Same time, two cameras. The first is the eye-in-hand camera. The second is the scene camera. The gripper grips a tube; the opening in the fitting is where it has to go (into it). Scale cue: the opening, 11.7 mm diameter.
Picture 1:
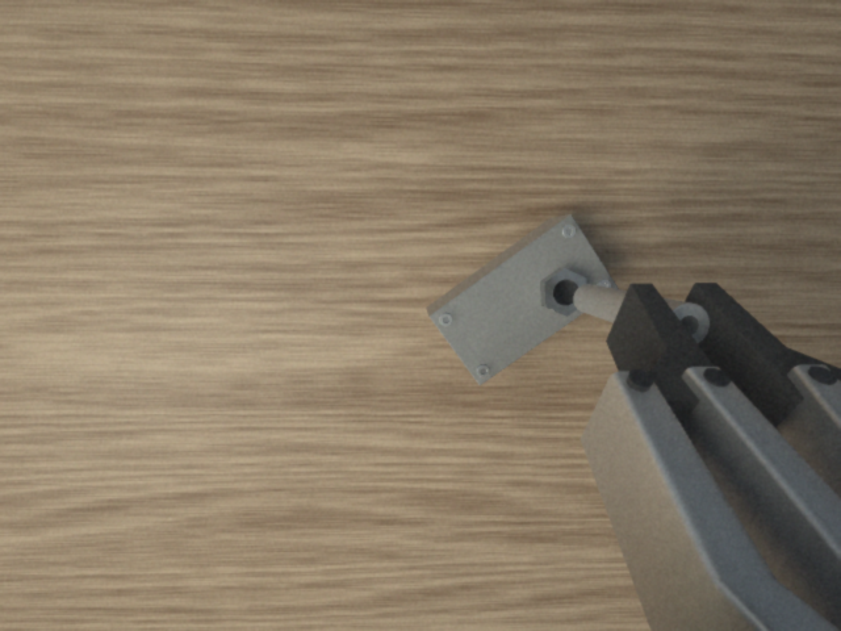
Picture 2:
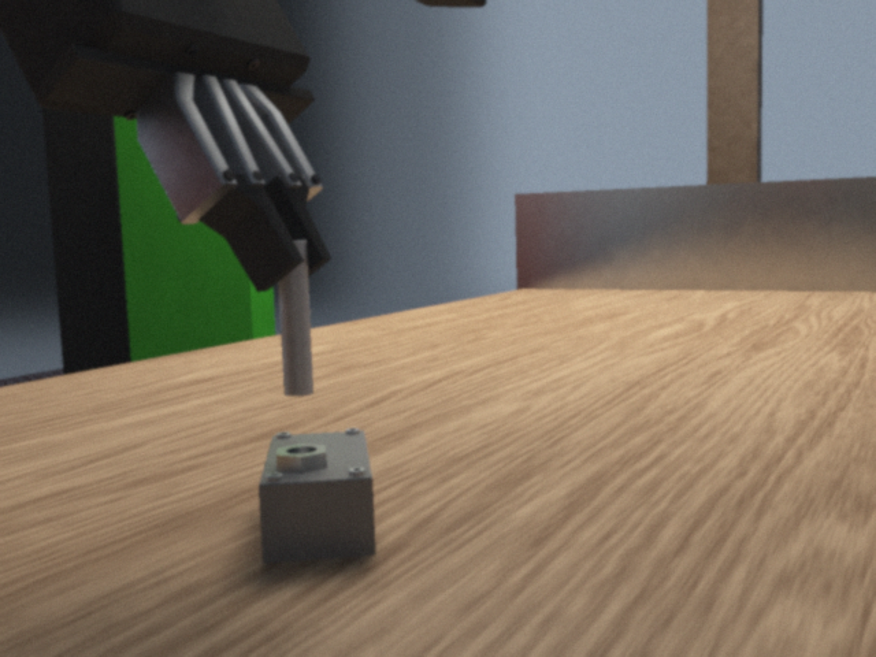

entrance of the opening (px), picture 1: (566, 292)
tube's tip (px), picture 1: (587, 298)
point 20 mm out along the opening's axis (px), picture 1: (585, 297)
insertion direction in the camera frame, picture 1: [-0.04, -0.16, 0.99]
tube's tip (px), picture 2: (298, 393)
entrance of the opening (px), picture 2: (301, 450)
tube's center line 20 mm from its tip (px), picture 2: (296, 341)
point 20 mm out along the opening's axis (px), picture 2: (299, 399)
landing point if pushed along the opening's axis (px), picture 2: (301, 450)
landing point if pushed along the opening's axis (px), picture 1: (565, 292)
